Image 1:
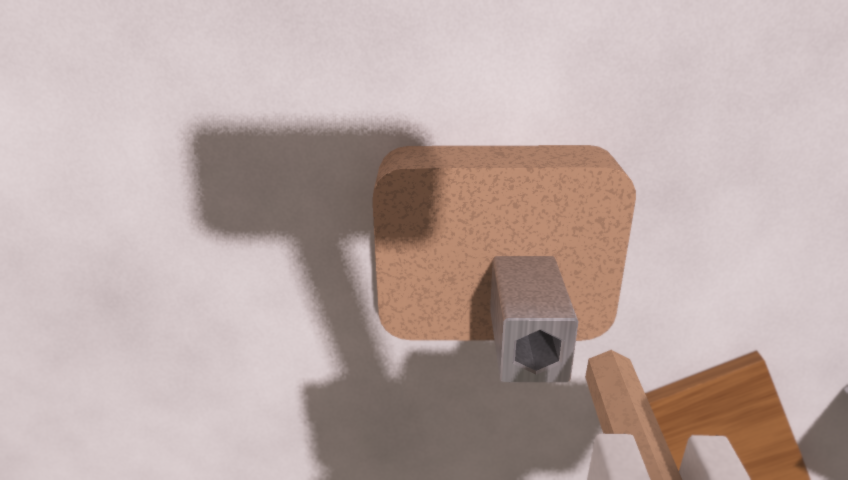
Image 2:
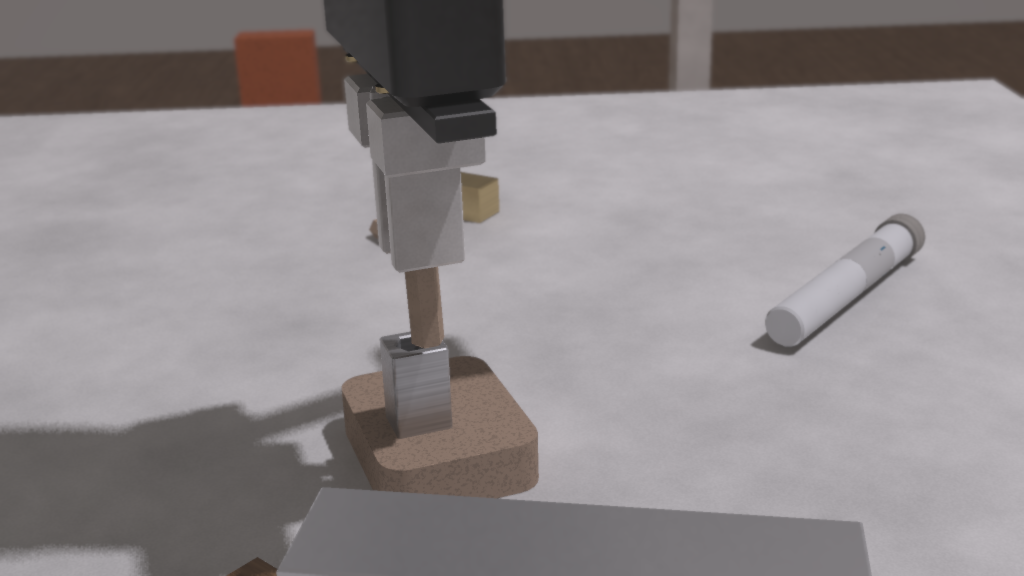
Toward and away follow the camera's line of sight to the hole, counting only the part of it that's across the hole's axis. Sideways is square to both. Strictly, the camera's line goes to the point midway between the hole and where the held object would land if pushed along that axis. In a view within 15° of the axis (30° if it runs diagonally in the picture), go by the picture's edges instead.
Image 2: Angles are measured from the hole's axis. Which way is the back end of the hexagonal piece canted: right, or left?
It's canted left.
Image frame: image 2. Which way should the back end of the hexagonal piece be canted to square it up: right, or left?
It should be canted right.
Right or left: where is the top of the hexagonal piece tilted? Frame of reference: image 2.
left
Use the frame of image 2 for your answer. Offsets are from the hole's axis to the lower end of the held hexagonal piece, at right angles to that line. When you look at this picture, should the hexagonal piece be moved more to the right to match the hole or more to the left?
left
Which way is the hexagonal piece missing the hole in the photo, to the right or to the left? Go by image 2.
It's missing it to the right.
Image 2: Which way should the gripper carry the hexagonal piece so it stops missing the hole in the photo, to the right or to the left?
It should carry it to the left.
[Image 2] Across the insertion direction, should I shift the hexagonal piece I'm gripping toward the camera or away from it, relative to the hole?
I should shift it away from the camera.
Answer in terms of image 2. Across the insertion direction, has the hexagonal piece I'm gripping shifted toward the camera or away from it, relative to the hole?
It has shifted toward the camera.
